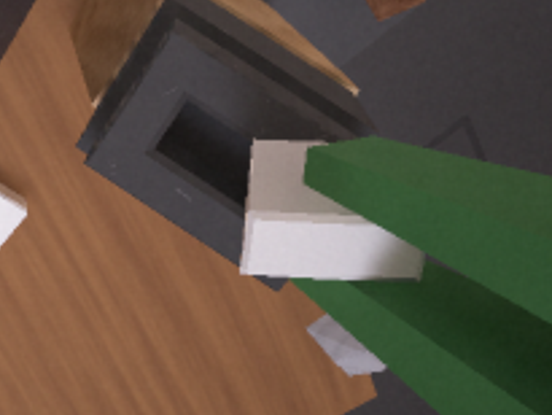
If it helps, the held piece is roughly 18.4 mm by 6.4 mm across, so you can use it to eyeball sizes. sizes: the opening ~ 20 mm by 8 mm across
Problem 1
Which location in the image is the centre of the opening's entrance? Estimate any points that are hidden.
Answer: (230, 165)
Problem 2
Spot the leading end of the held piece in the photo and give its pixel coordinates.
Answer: (319, 165)
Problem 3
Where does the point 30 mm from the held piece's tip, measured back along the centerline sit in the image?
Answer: (335, 243)
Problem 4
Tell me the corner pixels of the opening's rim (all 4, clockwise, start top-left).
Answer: (186, 101), (305, 179), (270, 228), (153, 150)
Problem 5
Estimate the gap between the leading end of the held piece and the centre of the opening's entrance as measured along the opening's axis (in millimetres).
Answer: 4.5 mm
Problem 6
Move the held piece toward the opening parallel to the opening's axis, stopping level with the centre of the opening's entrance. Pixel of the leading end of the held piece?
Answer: (316, 156)
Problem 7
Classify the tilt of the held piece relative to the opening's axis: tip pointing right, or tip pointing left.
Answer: Right
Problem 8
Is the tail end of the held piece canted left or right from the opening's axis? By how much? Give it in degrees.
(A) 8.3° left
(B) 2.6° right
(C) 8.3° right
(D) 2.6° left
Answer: D
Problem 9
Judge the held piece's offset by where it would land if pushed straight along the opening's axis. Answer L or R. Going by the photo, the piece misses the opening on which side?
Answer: R
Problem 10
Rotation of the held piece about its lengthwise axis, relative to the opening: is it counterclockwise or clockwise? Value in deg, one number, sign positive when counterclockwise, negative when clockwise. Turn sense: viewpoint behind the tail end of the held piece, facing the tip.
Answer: 30.1
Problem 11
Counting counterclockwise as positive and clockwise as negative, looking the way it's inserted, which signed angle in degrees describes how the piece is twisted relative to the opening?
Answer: 30.1°
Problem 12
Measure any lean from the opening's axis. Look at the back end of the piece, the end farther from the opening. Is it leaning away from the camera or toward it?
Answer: Toward it
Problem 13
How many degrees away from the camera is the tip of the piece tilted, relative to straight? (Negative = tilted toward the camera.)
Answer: 2.7°
